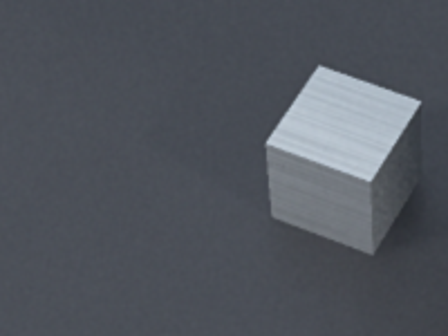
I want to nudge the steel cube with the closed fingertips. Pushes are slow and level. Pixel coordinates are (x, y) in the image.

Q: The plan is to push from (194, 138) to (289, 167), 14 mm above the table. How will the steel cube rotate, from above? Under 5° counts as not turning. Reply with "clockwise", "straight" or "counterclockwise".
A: counterclockwise
